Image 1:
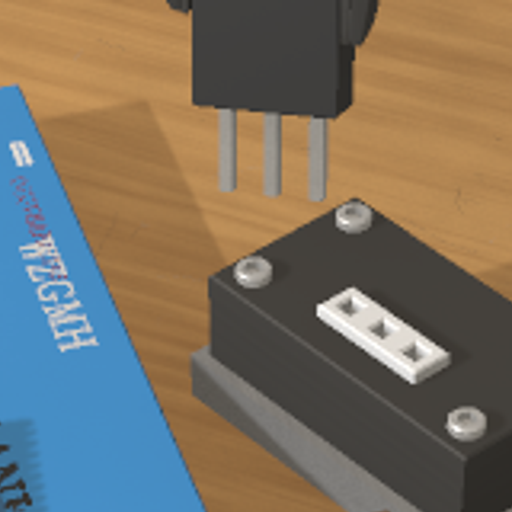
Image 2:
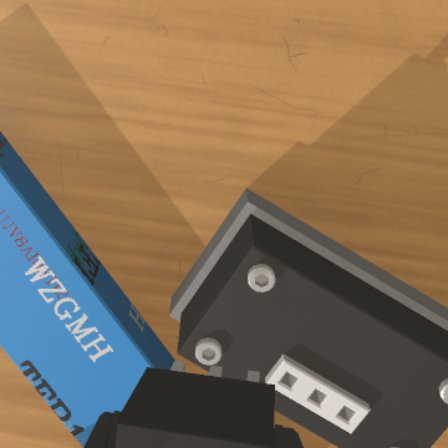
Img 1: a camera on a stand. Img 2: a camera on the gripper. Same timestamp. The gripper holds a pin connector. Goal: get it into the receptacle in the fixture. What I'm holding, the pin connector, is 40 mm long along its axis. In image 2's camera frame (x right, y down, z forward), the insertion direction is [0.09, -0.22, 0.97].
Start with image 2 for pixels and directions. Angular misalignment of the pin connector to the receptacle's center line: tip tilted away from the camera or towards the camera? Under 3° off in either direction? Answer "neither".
Away
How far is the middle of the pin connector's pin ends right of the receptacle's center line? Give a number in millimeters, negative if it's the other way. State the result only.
-22
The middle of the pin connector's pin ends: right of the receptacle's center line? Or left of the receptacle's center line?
Left
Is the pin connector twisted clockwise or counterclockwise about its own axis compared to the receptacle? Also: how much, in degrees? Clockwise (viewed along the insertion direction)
Counterclockwise, 29°
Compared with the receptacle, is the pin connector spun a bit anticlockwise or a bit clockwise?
anticlockwise
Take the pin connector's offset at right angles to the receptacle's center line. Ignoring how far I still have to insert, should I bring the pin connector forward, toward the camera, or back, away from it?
I should bring it back.
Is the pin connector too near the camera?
Yes
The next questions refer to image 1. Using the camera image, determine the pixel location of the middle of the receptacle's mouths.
(383, 328)
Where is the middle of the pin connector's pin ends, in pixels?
(272, 194)
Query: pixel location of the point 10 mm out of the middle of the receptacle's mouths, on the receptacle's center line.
(385, 279)
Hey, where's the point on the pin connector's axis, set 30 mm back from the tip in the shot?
(273, 13)
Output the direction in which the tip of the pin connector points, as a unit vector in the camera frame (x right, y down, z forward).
[0.02, 0.85, 0.53]
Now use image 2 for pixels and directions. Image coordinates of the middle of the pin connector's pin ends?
(216, 371)
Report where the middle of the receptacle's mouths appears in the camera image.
(318, 398)
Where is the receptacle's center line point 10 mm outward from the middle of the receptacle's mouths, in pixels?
(324, 429)
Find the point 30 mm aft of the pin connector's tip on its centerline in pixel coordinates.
(199, 433)
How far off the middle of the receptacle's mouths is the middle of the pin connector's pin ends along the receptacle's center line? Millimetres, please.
12 mm
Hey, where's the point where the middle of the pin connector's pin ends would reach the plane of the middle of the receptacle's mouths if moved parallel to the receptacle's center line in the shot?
(216, 339)
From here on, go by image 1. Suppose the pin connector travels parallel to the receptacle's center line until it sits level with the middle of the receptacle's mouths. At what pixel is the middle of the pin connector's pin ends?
(272, 250)
